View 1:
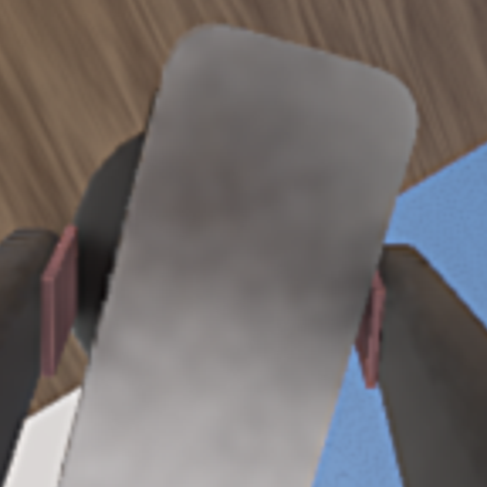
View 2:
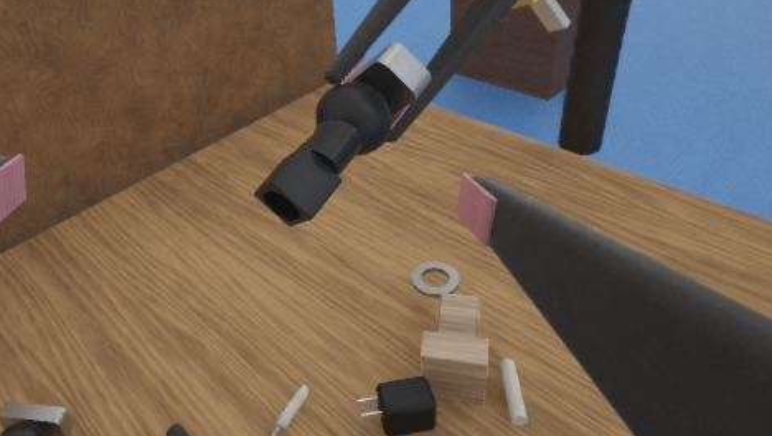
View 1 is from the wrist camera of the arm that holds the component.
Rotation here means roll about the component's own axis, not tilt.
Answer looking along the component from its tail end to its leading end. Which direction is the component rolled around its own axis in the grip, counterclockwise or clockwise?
clockwise
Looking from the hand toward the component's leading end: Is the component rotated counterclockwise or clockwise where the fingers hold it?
clockwise
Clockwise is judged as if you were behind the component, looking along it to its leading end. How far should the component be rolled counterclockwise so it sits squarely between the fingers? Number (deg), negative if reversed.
+13
